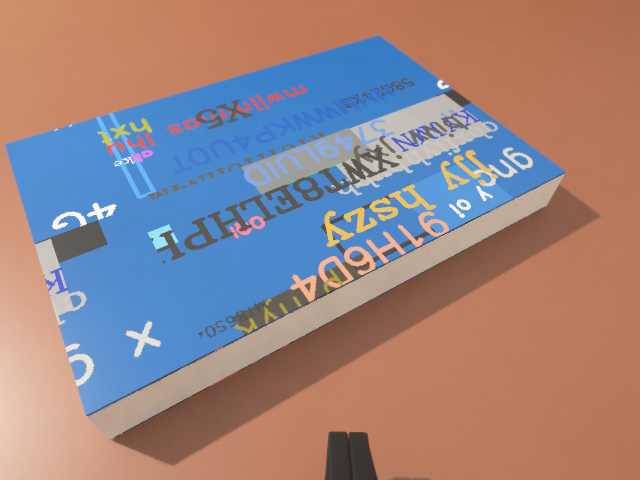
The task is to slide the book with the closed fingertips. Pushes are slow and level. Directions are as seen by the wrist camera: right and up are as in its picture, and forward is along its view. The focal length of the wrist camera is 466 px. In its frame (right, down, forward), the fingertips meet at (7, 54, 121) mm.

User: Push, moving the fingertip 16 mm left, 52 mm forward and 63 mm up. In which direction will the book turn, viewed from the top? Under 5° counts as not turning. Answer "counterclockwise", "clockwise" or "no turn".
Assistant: no turn

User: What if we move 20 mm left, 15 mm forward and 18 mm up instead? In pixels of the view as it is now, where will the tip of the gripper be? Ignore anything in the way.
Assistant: (275, 363)
